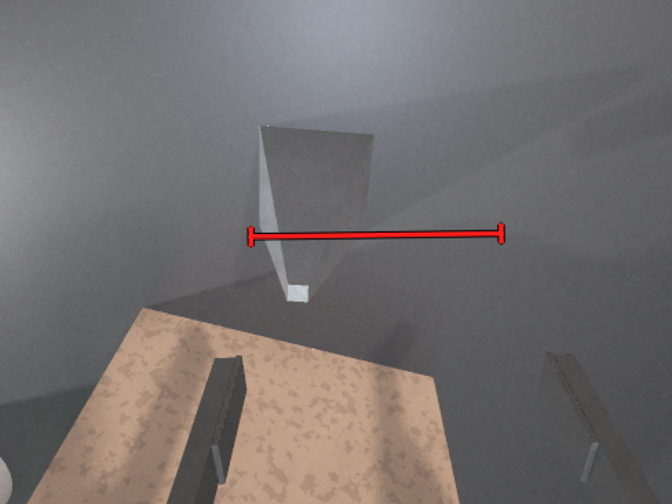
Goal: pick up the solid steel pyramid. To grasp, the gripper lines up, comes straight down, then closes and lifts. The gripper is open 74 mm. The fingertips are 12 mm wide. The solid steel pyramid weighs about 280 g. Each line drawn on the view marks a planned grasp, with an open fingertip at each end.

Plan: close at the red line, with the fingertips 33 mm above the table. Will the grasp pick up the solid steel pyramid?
Yes.
